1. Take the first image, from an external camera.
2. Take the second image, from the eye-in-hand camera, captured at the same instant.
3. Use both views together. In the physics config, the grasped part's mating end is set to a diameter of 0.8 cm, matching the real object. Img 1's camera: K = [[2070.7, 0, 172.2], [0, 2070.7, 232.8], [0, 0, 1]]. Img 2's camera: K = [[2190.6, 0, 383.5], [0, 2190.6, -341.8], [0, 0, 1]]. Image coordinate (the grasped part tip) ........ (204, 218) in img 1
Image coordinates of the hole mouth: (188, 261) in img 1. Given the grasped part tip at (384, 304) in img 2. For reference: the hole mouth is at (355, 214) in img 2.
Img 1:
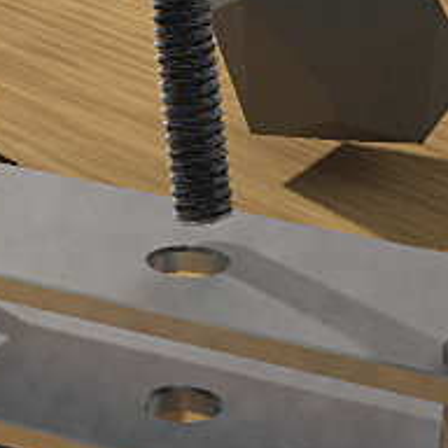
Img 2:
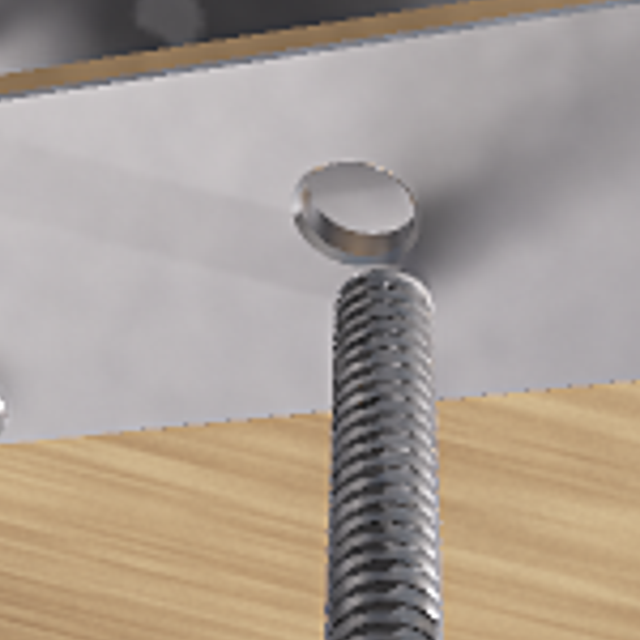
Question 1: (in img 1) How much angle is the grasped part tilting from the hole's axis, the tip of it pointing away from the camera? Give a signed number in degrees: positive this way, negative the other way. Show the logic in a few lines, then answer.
If it were straight, the grasped part would be seen about 70° from end-on
It's seen about 77° from end-on
Its tail end leans 77 - 70 = 7° farther from the camera, so its tip points closer to the camera
Answer: -7
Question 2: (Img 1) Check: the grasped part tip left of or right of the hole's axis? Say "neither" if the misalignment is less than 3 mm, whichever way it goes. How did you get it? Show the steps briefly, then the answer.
Tip at (204, 218), hole at (188, 261)
Gap along the axis ≈ 3.4 mm
Pushed straight in, it lands at (202, 243)
Its miss has a component of 14.1 px right
Scale that way ≈ 8.1 px/mm
Offset = 14.1 / 8.1 = 1.7 mm
Answer: neither
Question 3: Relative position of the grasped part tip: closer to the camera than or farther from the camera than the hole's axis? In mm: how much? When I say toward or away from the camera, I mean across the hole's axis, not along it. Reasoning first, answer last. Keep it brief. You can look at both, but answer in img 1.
Img 1: tip at (204, 218), hole at (188, 261)
Img 2: tip at (384, 304), hole at (355, 214)
Let g be the gap along the axis, d the offset away from img 1's camera, and s the offset to the right in img 1
s ≈ 1.7 mm
In img 1 it looks 5.4 mm out along the axis: 0.93 g + 0.37 d = 5.4
In img 2 it looks 4.3 mm across the axis (right is positive): 0.84 d - 0.54 s = 4.3
Solving: g = 3.3 mm, d = 6.2 mm
Answer: Farther, 6.2 mm
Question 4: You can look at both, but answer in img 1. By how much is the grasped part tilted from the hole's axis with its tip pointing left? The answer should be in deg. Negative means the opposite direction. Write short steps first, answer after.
Tip at (204, 218)
20 mm back along its center line: (187, 59)
If it were straight, that would be at (210, 63)
The difference has a component of 23.8 px left
At about 8.23 px/mm, that's 23.8 / 8.23 = 2.9 mm
Its tail end leans asin(2.9 / 20) = 8° that way, so its tip points right
Answer: -8
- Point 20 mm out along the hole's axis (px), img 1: (194, 104)
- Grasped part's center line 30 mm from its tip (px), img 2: (384, 616)
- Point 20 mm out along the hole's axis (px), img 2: (298, 395)
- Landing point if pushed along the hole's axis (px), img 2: (392, 275)
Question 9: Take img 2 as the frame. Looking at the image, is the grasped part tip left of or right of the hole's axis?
Right
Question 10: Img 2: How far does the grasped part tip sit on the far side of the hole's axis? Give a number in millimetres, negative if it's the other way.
4.9
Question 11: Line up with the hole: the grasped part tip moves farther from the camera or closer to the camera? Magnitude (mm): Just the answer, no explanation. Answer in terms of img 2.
Closer, 4.9 mm
